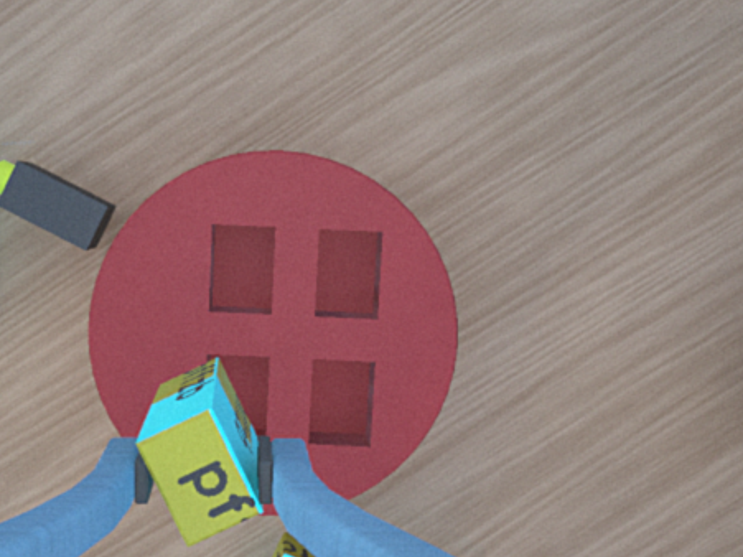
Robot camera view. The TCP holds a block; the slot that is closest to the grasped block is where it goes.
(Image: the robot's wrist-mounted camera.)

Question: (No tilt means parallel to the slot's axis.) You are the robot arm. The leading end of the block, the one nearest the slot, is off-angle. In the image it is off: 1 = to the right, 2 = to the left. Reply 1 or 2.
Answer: 2

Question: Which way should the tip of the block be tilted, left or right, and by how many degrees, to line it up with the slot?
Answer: Right, 3 degrees

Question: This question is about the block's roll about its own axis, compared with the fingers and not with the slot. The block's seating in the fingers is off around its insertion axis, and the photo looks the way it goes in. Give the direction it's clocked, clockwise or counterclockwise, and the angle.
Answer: counterclockwise, 26°

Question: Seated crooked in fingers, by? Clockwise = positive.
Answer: -26°

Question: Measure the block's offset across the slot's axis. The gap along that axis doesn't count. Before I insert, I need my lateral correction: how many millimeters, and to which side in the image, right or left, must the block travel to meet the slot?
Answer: 5.3 mm, right

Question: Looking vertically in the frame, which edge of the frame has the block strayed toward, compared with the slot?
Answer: The top edge

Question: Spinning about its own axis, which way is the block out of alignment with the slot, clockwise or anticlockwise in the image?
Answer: It's out anticlockwise.

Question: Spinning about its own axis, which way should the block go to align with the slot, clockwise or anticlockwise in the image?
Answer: It should go clockwise.
